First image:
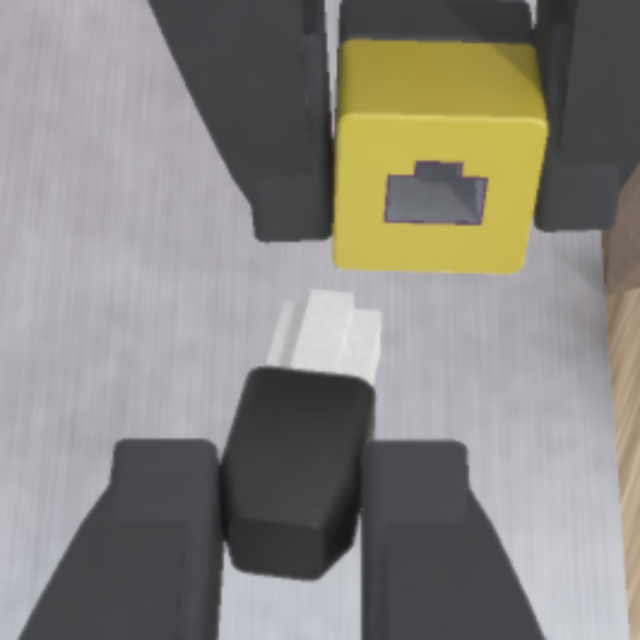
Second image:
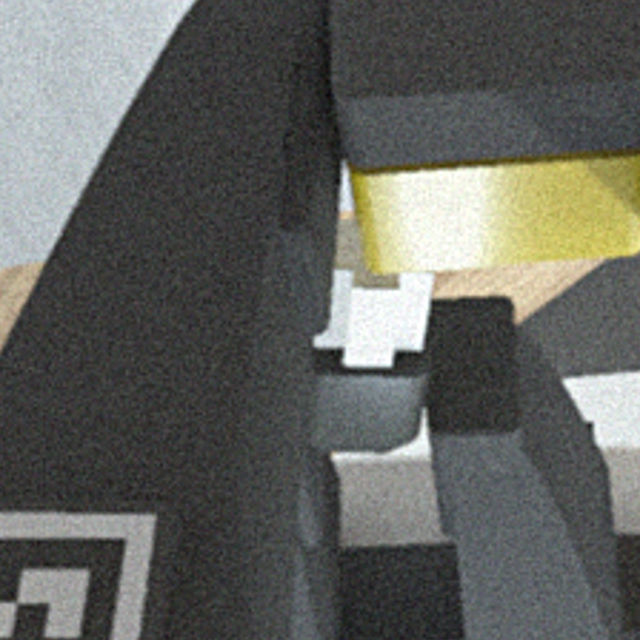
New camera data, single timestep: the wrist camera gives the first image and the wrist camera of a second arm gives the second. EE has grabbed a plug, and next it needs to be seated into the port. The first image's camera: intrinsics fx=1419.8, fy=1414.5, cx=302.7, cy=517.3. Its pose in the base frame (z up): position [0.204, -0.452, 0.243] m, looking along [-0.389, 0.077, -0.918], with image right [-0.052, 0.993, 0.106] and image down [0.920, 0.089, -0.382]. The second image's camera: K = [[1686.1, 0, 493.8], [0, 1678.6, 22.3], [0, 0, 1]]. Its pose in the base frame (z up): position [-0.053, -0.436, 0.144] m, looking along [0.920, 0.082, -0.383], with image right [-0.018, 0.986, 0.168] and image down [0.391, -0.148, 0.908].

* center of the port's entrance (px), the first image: (435, 200)
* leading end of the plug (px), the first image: (332, 326)
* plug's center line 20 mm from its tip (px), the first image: (303, 441)
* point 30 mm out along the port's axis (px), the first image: (445, 368)
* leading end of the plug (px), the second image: (377, 244)
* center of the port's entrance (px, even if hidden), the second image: (496, 152)
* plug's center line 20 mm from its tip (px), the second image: (364, 347)
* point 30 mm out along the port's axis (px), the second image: (504, 310)
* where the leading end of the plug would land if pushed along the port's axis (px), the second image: (359, 133)
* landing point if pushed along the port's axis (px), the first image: (334, 218)
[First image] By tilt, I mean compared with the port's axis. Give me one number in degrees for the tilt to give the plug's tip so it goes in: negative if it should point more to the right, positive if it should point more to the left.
+9°
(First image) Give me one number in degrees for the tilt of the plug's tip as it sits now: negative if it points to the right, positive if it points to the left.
-9°
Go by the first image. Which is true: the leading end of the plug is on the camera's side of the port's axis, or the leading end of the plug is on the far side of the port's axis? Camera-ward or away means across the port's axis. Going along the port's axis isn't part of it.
far side
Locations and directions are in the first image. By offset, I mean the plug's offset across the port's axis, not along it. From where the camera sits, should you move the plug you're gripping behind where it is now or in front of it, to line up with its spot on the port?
In front
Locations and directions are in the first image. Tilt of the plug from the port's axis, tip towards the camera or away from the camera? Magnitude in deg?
4 degrees away
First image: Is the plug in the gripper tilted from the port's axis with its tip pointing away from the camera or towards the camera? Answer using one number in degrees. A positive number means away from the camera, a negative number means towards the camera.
4
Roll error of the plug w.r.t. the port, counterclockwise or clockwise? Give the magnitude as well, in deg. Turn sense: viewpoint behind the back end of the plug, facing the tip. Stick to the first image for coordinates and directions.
2 degrees counterclockwise
